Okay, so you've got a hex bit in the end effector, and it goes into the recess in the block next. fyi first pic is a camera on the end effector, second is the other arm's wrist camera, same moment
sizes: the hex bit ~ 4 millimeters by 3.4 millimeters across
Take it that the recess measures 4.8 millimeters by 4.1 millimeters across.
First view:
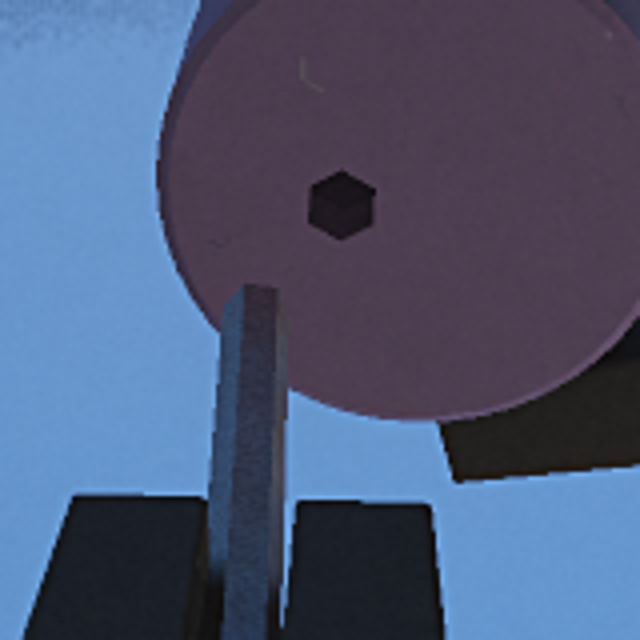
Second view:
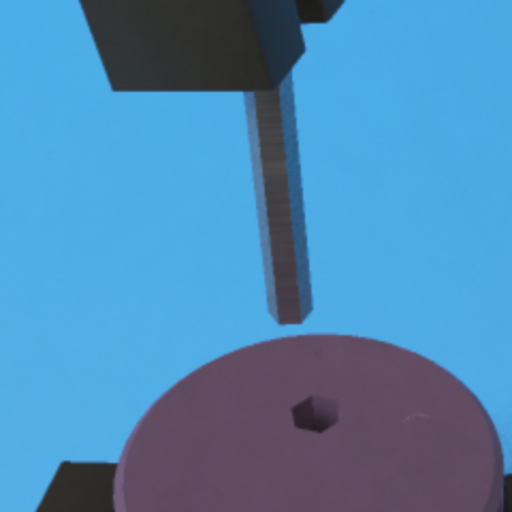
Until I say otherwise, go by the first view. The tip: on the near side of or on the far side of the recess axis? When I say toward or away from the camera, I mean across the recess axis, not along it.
far side
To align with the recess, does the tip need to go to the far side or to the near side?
near side
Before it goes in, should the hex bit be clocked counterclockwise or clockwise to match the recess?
clockwise
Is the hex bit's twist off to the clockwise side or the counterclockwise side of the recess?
counterclockwise
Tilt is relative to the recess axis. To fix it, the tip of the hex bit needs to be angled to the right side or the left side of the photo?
It needs to be angled to the right side.
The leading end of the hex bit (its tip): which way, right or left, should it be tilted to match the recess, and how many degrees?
Right, 3°
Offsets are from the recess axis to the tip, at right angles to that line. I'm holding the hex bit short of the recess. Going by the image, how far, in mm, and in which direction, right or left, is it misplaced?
4.1 mm, left
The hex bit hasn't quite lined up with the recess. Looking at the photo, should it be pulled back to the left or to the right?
It should be pulled back to the right.
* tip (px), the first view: (256, 309)
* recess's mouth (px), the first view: (341, 205)
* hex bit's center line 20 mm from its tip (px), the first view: (247, 483)
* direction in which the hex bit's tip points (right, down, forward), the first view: [-0.05, -0.25, 0.97]
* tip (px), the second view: (290, 312)
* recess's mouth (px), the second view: (316, 413)
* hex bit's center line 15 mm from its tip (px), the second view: (277, 177)
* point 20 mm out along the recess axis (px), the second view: (305, 226)
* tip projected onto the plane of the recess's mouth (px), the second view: (294, 369)
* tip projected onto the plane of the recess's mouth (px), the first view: (265, 262)
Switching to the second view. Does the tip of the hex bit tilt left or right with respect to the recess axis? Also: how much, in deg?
1° right
